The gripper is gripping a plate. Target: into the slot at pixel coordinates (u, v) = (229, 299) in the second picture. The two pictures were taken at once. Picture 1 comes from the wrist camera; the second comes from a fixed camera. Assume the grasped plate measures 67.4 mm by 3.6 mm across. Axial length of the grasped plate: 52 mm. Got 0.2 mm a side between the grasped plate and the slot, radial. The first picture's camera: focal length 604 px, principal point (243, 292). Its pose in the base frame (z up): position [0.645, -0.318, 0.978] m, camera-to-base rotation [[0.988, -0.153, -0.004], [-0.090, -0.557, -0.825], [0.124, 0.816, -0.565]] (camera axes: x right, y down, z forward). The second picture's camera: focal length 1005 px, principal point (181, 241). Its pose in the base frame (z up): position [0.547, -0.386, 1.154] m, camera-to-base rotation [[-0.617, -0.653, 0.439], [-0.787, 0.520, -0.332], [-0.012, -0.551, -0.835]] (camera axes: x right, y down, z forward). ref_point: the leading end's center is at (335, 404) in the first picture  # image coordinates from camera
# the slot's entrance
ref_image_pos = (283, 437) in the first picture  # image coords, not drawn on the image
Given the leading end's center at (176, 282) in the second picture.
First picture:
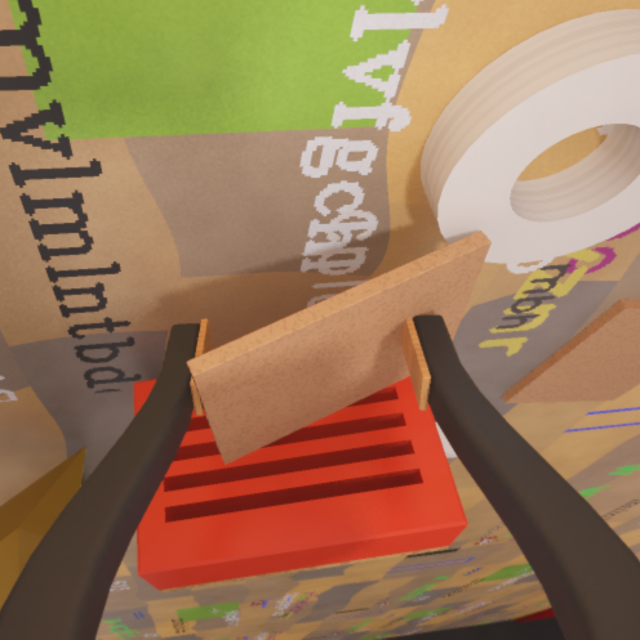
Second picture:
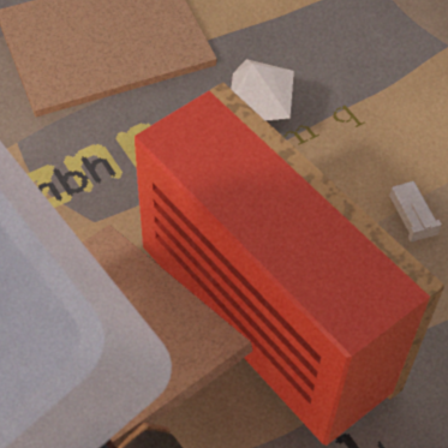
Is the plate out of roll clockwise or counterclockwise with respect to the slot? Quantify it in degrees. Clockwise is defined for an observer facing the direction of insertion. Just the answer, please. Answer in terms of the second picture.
Counterclockwise, 18°
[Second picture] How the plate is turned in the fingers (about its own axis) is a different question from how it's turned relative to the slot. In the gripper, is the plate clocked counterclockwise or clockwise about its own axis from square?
Counterclockwise
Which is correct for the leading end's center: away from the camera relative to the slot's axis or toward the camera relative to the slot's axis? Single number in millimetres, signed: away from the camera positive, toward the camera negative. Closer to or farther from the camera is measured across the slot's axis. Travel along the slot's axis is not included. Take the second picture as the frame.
+10.4
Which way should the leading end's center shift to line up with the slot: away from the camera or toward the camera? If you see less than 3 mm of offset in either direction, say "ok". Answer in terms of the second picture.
Toward
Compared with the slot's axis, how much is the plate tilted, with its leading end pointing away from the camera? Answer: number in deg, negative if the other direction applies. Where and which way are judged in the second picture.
0
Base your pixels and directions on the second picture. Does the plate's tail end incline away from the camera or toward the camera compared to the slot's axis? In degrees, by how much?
0°
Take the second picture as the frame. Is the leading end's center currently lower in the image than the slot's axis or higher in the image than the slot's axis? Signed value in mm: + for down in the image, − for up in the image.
-12.1
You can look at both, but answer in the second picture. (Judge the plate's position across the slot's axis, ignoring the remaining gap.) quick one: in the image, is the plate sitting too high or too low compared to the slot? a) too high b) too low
a
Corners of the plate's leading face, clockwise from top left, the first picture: (219, 453), (437, 349), (445, 359), (225, 465)
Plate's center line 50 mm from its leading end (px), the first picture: (344, 305)
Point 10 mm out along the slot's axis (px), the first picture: (281, 424)
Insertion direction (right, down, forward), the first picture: [0.09, 0.56, 0.83]
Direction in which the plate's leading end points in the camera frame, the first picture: [0.09, 0.56, 0.83]
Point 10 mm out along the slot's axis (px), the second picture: (201, 319)
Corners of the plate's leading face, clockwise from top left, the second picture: (110, 224), (251, 341), (253, 350), (112, 233)
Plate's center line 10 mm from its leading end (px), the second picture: (147, 302)
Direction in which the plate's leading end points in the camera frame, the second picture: [0.79, -0.52, 0.33]
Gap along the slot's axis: 6.6 mm
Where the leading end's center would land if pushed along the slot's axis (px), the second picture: (194, 270)
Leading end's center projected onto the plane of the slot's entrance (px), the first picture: (334, 414)
